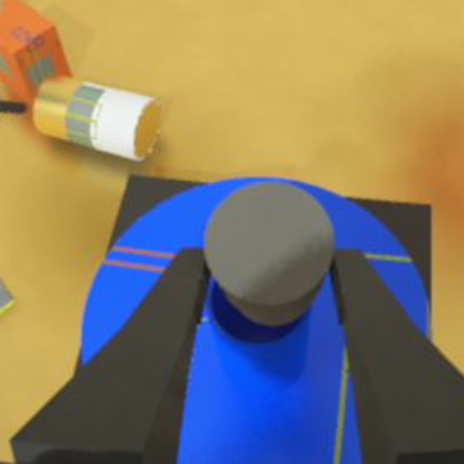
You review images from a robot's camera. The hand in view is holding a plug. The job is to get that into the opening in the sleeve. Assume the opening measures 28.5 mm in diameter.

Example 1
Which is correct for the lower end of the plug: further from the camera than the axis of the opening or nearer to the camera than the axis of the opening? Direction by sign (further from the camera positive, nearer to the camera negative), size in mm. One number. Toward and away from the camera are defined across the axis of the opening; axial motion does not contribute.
0.1
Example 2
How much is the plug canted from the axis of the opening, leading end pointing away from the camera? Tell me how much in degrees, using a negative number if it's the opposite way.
10.4
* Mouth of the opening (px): [258, 298]
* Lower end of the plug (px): [272, 284]
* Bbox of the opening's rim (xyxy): [210, 255, 307, 343]
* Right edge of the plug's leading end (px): [314, 282]
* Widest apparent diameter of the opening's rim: 97 px
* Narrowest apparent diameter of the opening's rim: 87 px
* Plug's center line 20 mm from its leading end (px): [271, 264]
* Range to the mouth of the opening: 19.2 cm
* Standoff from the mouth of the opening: 8.9 mm
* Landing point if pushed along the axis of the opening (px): [273, 297]
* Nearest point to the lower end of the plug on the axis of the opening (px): [257, 285]
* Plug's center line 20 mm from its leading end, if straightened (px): [271, 251]
